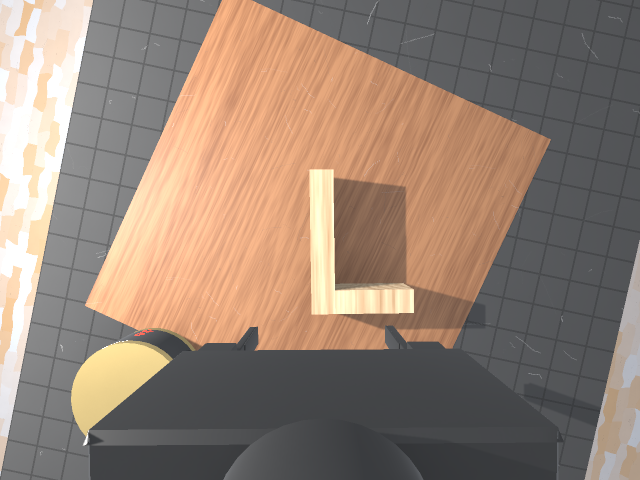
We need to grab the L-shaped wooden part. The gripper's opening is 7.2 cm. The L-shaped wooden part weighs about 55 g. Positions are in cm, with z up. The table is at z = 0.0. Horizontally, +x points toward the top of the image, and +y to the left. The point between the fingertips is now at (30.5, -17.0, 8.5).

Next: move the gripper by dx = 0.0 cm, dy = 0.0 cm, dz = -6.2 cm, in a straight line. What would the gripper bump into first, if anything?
The L-shaped wooden part
